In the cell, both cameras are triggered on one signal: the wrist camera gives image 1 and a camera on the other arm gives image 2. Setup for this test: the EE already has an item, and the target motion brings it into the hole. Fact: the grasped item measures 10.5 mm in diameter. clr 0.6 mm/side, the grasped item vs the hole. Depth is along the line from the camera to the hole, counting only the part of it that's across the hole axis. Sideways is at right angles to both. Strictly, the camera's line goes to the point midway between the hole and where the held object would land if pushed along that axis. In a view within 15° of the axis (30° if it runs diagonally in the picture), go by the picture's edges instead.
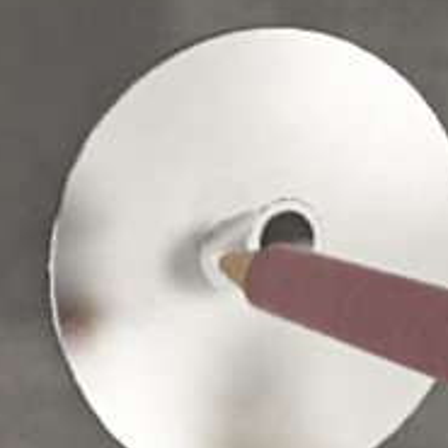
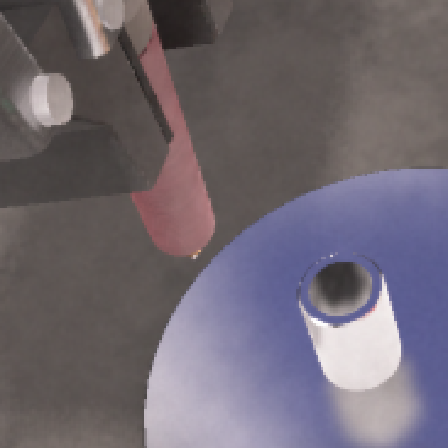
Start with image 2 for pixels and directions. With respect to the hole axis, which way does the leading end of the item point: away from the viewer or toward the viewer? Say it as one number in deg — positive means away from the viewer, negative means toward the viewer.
20
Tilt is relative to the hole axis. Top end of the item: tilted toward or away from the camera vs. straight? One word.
toward
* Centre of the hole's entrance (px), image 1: [287, 241]
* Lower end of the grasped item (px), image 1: [211, 257]
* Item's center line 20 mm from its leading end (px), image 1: [284, 281]
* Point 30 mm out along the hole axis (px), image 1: [379, 217]
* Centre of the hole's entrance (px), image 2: [340, 288]
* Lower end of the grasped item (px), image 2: [193, 255]
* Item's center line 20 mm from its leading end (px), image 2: [179, 218]
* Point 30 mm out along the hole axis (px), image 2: [310, 190]
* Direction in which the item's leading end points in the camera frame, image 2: [-0.09, 0.38, 0.92]
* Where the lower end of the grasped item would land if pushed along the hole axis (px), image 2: [216, 305]
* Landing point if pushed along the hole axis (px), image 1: [177, 266]
